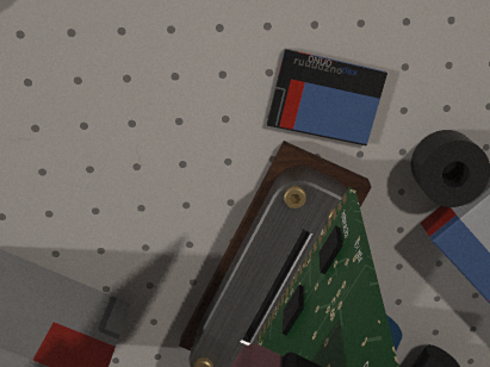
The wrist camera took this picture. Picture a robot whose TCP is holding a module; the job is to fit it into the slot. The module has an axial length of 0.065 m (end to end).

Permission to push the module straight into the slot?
No. Twist the module 2.2° anticlockwise, as seen from its back end. Shift the module 7.0 mm to the left and 29.4 mm away from the viewer. Then guide it straight in.
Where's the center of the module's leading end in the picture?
(305, 264)
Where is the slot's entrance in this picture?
(275, 288)
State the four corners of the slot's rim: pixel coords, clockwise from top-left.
(302, 230), (310, 234), (249, 344), (241, 341)
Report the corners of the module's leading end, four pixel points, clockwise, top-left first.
(348, 186), (355, 190), (264, 337), (258, 334)
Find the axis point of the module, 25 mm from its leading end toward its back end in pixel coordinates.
(305, 343)
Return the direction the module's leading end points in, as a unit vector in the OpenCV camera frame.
[0.00, -0.21, 0.98]
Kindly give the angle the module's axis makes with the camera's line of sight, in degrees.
29.6°
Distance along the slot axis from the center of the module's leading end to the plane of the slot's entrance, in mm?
37.3 mm
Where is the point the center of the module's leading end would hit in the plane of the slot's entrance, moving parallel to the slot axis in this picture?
(305, 195)
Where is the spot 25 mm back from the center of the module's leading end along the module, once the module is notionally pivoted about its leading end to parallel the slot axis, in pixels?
(305, 343)
